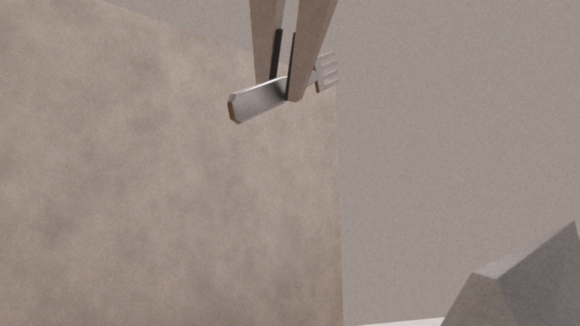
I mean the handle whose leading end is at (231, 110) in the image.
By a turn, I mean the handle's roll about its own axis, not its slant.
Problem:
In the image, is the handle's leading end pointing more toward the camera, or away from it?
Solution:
toward
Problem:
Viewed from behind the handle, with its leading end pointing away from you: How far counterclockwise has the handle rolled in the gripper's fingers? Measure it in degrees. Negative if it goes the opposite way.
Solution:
-19
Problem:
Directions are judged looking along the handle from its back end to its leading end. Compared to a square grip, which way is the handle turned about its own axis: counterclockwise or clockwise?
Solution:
clockwise
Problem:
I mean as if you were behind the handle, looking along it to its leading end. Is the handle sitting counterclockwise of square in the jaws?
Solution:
no
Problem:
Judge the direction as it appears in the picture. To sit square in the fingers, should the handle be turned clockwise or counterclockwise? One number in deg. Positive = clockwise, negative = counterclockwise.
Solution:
19
